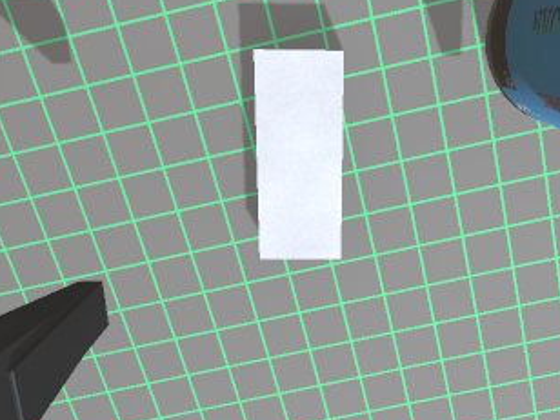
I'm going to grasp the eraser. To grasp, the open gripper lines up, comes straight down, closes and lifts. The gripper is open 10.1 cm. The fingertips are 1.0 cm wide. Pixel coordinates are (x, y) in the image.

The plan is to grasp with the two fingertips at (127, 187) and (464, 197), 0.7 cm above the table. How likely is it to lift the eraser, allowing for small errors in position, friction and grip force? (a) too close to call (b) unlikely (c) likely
c
